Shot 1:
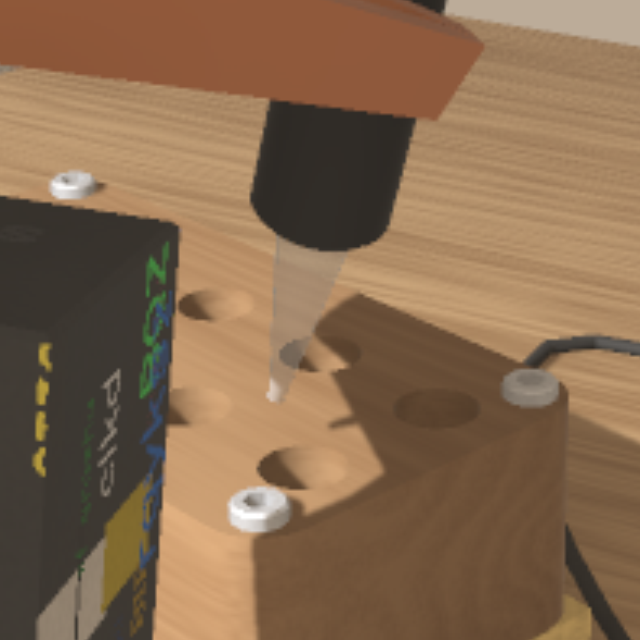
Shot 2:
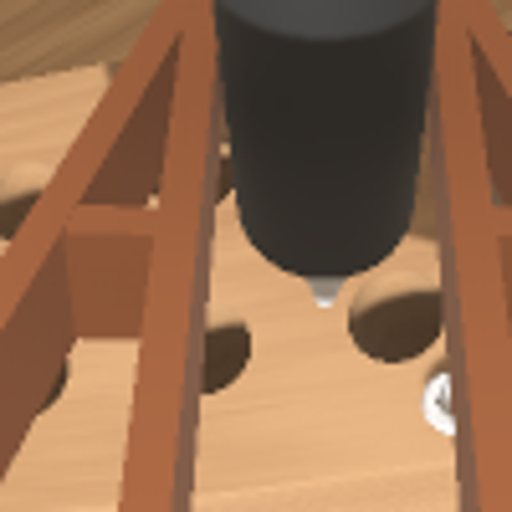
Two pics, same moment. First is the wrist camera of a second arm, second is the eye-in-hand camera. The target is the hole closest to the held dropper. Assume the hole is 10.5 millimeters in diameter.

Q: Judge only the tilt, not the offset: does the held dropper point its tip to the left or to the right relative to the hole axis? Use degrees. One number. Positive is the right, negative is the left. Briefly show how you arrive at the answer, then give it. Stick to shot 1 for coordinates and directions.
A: Tip at (276, 397)
30 mm back along its center line: (325, 183)
If it were straight, that would be at (266, 149)
The difference has a component of 57.0 px to the right
At about 9.33 px/mm, that's 57.0 / 9.33 = 6.1 mm
Its tail end leans asin(6.1 / 30) = 12° that way, so its tip points to the left
So: -12

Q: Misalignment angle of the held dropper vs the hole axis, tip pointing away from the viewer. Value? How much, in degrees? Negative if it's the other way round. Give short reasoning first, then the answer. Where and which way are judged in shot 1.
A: If it were straight, the held dropper would be seen about 63° from end-on
It's seen about 50° from end-on
Its tail end leans 63 - 50 = 13° toward the viewer, so its tip points away from the viewer
So: 13

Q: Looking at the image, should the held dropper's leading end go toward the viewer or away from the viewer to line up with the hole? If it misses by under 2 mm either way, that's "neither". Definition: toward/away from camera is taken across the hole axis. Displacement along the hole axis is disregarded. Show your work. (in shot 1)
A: Shot 1: tip at (276, 397), hole at (303, 467)
Shot 2: tip at (325, 299), hole at (396, 315)
Let g be the gap along the axis, d the offset away from shot 1's camera, and s the offset to the right in shot 1
s ≈ -2.8 mm
In shot 1 it looks 8.0 mm out along the axis: 0.88 g + 0.48 d = 8.0
In shot 2 it looks 6.2 mm out along the axis: 0.38 g + 0.9 d + 0.22 s = 6.2
Solving: g = 6.4 mm, d = 4.9 mm
So: toward

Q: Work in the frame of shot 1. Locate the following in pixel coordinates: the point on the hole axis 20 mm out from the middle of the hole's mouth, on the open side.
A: (298, 305)

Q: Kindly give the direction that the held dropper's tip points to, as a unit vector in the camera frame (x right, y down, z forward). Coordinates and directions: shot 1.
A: [-0.18, 0.78, 0.60]

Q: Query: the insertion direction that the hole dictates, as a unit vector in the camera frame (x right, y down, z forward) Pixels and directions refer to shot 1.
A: [0.03, 0.91, 0.41]

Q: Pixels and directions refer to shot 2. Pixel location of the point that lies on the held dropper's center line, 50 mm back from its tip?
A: (325, 80)

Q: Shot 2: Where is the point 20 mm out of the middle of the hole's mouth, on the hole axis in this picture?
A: (337, 258)

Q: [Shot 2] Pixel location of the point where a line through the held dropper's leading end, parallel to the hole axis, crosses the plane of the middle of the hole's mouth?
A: (345, 316)

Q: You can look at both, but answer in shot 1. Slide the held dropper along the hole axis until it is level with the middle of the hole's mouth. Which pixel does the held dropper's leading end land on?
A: (278, 448)
